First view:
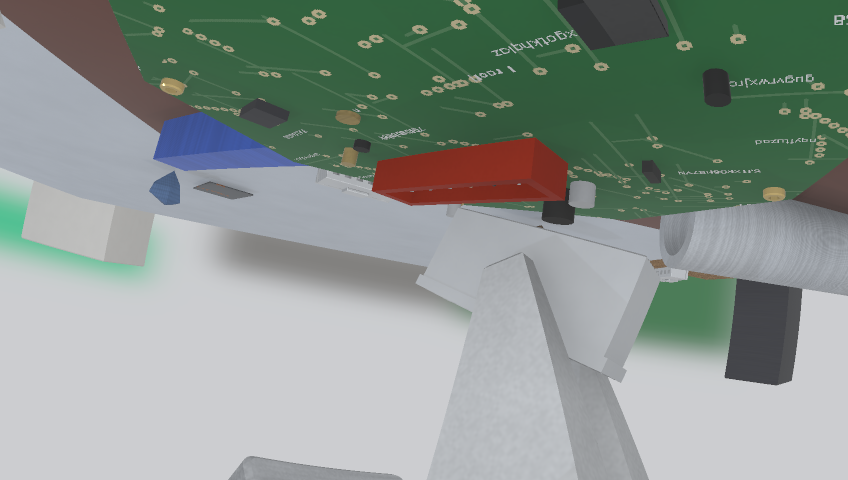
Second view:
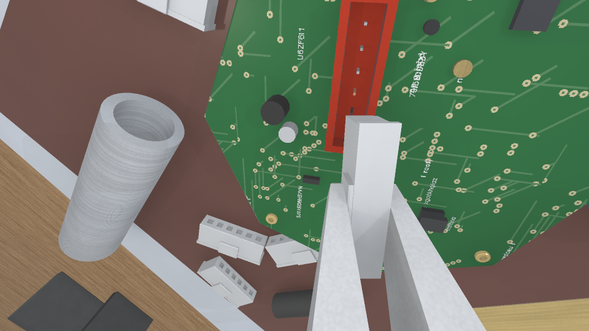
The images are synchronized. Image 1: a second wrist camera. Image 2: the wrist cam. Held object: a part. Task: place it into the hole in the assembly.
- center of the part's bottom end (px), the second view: (355, 181)
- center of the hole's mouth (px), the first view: (458, 194)
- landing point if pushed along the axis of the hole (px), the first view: (556, 182)
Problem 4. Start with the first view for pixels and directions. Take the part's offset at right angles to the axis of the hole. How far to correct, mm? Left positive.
18 mm
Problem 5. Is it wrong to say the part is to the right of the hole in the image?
No
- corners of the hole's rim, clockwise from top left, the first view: (384, 193), (526, 183), (549, 197), (410, 203)
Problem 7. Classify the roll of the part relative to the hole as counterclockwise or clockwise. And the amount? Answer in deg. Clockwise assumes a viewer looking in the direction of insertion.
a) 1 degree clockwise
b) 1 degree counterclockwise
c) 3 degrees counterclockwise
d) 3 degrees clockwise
c
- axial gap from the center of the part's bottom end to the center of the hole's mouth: 10 mm
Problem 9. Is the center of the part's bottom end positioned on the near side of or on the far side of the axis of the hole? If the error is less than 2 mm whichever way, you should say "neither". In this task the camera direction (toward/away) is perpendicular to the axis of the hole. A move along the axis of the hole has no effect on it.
near side
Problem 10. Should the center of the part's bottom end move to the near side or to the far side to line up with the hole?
far side
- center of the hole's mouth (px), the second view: (356, 85)
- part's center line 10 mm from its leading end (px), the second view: (364, 196)
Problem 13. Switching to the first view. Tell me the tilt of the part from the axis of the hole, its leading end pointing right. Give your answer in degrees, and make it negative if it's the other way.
+17
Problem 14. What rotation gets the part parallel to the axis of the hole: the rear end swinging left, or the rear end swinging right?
right
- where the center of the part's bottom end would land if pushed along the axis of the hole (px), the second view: (355, 165)
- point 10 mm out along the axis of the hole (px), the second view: (355, 95)
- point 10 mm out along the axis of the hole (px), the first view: (451, 240)
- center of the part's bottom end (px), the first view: (550, 237)
